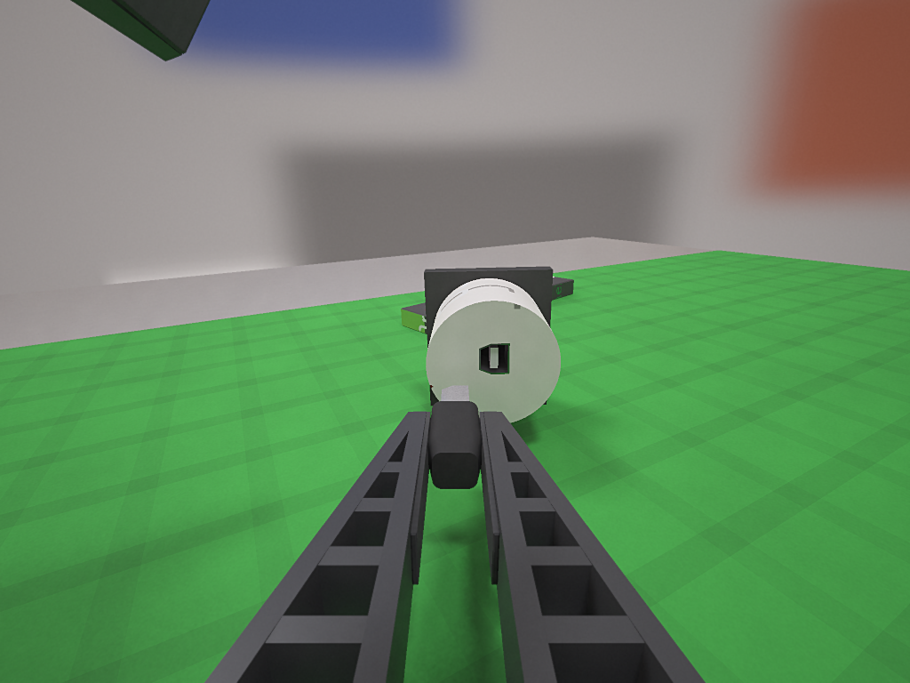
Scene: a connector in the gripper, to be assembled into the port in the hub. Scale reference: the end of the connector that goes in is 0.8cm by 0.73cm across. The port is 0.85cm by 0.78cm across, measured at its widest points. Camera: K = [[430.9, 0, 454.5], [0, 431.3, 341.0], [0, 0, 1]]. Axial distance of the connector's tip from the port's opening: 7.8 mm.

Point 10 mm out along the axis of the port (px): [496, 373]
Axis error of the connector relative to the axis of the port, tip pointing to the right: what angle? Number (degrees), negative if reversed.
-2
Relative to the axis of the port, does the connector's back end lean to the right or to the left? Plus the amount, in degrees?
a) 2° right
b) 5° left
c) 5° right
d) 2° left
a
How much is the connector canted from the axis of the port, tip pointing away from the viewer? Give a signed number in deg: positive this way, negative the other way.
1
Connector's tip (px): [455, 398]
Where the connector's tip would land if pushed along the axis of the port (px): [455, 386]
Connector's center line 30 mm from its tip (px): [455, 460]
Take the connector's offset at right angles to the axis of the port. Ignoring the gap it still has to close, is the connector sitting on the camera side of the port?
No
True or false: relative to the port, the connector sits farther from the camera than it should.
True
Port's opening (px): [494, 359]
